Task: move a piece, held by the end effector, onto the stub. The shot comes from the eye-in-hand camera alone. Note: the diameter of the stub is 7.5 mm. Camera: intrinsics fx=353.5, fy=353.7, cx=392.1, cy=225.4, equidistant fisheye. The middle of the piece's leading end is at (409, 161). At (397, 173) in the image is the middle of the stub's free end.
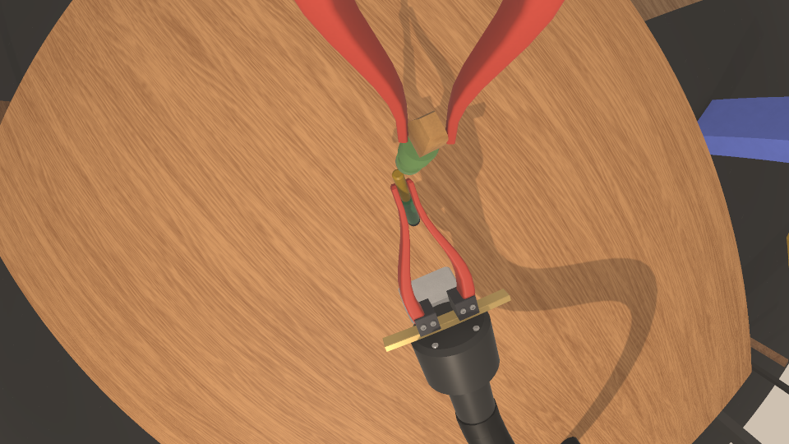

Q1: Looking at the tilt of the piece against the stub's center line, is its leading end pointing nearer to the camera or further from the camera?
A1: Further
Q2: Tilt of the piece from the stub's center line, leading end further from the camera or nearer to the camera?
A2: Further
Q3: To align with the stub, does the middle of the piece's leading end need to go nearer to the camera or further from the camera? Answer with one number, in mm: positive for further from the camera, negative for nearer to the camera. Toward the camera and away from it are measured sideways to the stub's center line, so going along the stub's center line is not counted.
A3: 0
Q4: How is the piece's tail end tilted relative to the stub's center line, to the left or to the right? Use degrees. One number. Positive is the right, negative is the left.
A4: 7
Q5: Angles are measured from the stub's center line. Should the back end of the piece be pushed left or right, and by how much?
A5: Left, 7°
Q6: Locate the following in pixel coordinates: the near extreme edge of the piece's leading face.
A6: (412, 174)
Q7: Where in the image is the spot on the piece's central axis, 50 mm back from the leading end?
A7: (420, 143)
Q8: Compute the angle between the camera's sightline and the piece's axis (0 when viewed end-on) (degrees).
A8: 11 degrees
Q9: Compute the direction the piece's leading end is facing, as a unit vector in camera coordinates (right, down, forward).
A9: [-0.06, -0.02, 1.00]
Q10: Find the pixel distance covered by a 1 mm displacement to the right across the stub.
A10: 1.6
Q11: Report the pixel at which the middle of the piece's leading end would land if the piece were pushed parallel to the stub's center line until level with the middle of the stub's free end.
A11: (411, 169)
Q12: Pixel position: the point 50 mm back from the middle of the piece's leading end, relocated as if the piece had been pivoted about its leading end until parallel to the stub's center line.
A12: (398, 118)
